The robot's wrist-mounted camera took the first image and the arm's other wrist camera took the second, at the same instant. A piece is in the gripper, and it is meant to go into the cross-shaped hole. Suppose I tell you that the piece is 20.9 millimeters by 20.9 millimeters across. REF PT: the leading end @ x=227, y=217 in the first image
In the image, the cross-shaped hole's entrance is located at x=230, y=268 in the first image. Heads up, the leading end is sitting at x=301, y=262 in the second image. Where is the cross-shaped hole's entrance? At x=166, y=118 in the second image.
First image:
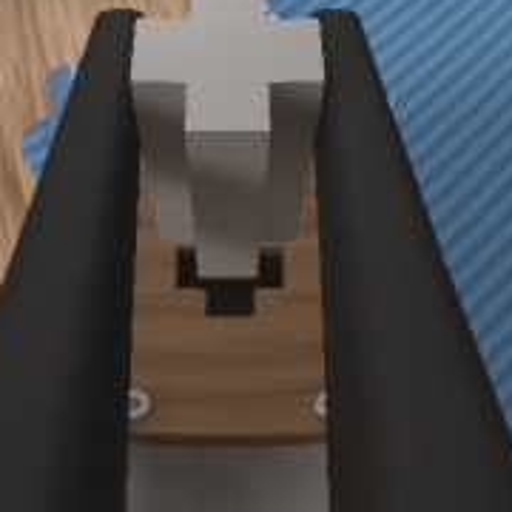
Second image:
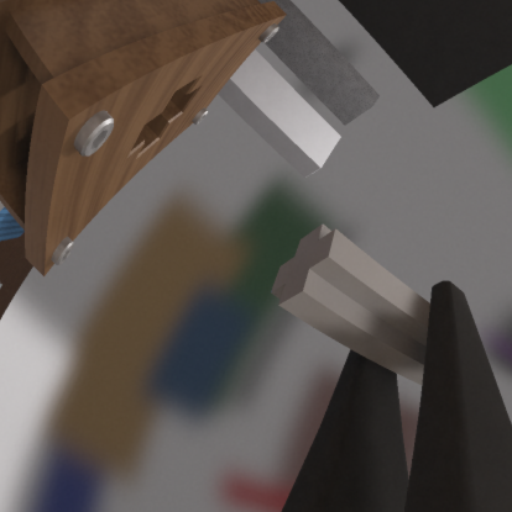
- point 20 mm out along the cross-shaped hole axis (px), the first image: x=231, y=234
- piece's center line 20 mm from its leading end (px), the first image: x=227, y=163
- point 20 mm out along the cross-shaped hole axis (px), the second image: x=229, y=179
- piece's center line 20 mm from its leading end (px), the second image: x=363, y=306
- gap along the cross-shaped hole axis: 43.4 mm
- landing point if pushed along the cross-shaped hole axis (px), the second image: x=150, y=128
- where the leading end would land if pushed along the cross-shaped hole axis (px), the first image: x=227, y=295
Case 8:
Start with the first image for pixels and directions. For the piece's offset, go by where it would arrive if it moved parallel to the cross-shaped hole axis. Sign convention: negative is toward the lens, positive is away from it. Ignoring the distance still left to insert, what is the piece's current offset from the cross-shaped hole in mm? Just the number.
-6.4
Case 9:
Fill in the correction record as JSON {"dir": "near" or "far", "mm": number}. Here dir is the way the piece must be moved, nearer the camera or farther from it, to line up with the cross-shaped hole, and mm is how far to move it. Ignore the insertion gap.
{"dir": "far", "mm": 6.4}
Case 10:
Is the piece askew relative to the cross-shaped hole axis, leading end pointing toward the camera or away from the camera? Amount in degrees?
0°
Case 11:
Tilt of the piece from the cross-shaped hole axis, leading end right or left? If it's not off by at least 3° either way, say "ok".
ok
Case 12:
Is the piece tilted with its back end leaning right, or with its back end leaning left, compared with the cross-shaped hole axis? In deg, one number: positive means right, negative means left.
0
